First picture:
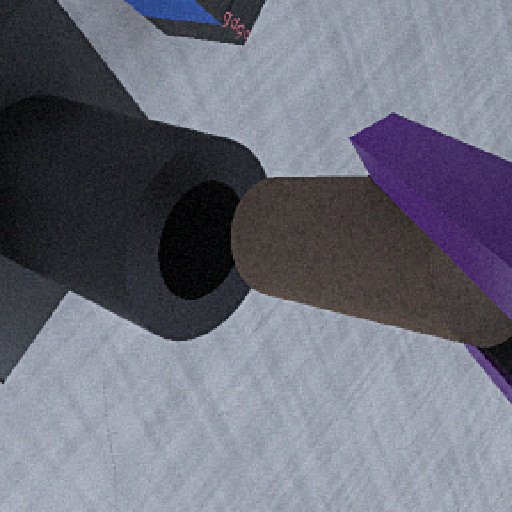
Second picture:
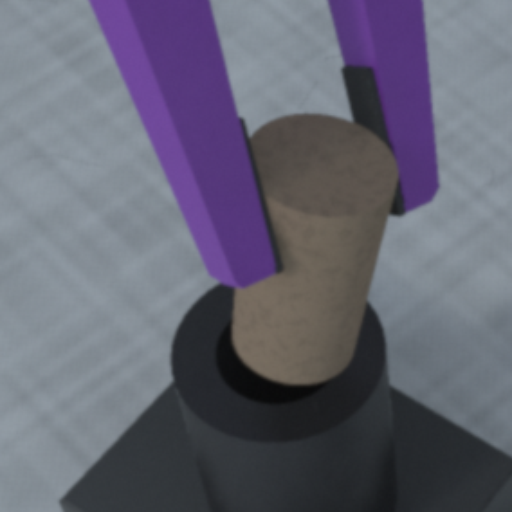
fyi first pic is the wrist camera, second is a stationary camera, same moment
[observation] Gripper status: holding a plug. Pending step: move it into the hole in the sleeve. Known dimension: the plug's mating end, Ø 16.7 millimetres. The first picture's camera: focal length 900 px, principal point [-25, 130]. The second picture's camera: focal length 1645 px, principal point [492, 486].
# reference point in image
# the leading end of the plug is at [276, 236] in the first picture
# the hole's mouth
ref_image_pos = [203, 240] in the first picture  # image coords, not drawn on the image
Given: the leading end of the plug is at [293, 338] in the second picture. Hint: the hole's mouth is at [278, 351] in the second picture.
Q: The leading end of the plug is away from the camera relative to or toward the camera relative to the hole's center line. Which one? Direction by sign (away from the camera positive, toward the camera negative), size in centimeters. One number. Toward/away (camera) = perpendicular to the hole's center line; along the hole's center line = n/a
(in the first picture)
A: 0.32
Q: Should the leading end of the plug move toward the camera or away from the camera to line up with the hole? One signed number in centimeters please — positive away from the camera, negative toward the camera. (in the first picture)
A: -0.32
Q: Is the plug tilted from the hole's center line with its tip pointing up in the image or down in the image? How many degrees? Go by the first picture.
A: 9° down
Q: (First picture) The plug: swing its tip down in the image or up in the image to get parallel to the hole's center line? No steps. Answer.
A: up
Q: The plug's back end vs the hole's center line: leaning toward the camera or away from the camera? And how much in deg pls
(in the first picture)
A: 11° toward
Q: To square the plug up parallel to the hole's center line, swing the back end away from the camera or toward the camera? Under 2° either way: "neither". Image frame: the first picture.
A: away
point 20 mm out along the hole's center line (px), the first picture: [330, 288]
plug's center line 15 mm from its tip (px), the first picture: [371, 247]
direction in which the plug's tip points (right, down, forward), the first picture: [-0.44, 0.02, 0.90]
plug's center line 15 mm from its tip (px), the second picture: [307, 253]
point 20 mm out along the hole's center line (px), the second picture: [262, 257]
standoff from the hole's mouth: 0.85 cm
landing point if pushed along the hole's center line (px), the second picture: [299, 375]
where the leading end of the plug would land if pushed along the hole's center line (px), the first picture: [226, 219]
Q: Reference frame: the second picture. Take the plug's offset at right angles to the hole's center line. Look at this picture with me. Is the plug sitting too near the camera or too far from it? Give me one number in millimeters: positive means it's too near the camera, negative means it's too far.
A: +4.4 mm
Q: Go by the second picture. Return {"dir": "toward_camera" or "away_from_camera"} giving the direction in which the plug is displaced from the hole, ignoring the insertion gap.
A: {"dir": "toward_camera"}
